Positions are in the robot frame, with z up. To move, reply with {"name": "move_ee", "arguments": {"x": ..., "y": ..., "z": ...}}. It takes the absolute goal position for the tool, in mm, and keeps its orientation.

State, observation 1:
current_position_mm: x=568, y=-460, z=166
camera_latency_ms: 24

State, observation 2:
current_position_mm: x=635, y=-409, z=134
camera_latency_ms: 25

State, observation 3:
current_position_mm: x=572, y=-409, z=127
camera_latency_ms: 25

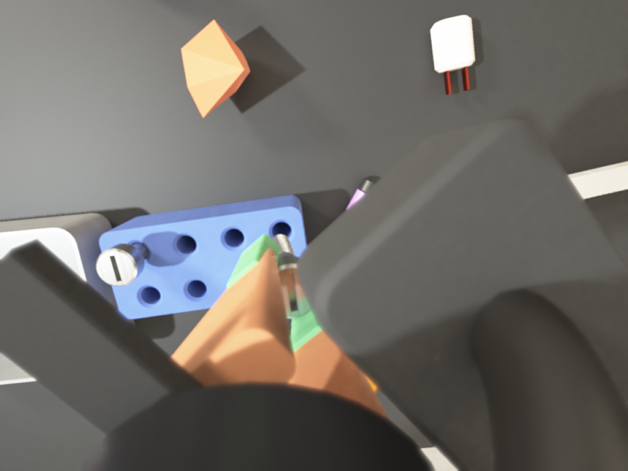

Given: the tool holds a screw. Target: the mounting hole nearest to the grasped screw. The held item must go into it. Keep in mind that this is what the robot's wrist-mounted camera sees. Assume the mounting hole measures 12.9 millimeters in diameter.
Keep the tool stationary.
{"name": "move_ee", "arguments": {"x": 572, "y": -409, "z": 127}}
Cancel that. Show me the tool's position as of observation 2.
x=635, y=-409, z=134
